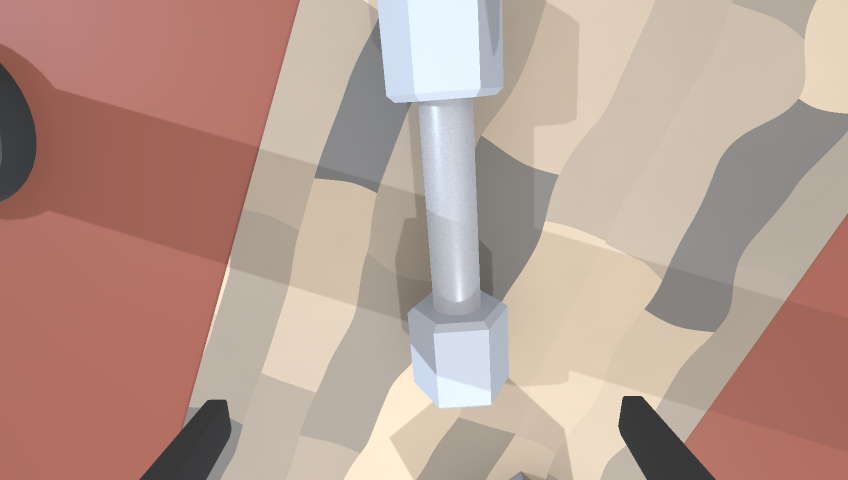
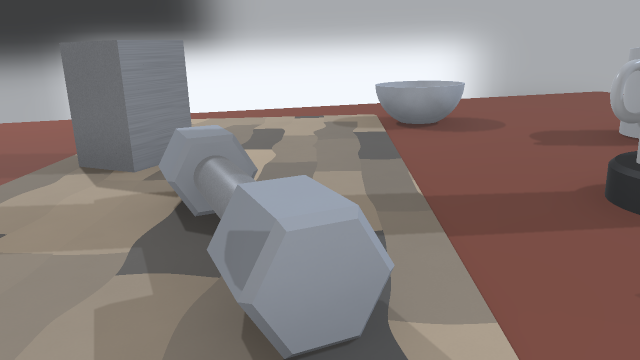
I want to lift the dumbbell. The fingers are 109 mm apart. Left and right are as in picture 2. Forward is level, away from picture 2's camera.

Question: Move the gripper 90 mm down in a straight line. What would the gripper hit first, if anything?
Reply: Nothing
